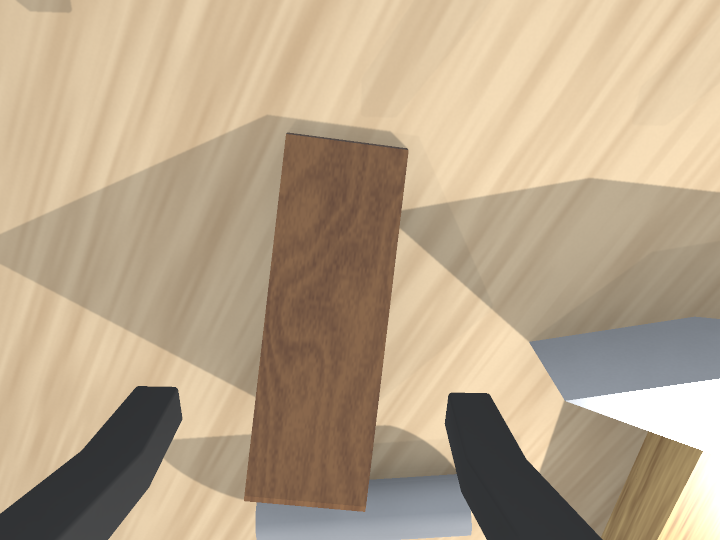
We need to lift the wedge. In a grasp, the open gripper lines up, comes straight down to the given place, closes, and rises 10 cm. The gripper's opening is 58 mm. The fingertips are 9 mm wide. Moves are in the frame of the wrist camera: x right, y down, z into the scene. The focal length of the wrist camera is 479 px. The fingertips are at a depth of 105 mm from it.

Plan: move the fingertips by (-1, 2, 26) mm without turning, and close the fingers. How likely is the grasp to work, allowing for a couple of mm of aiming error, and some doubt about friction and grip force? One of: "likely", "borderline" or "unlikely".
borderline

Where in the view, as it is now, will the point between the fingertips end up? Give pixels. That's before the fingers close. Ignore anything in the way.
(319, 388)

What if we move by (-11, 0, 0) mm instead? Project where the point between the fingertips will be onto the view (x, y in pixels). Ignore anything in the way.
(263, 407)

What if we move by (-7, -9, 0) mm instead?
(281, 364)

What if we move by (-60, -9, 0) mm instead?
(40, 365)
